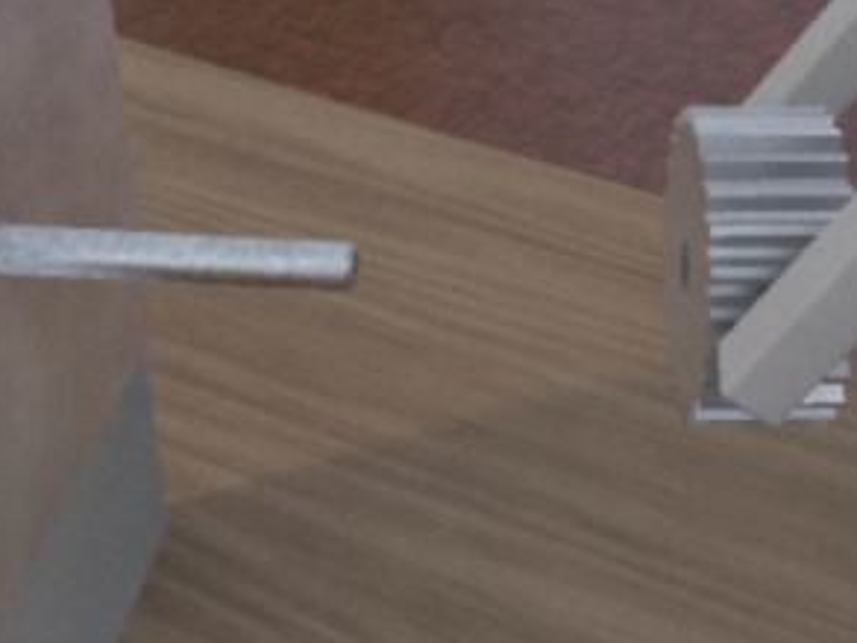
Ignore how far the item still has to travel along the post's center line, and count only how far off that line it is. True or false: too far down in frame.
False

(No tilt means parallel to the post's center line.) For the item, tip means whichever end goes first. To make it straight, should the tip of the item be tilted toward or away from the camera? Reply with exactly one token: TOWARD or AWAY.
AWAY

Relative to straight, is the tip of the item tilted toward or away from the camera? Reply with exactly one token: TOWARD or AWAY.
TOWARD

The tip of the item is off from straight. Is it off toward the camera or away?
toward

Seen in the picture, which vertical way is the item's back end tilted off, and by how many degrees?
Up, 3°

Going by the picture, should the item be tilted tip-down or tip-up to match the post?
tip-up
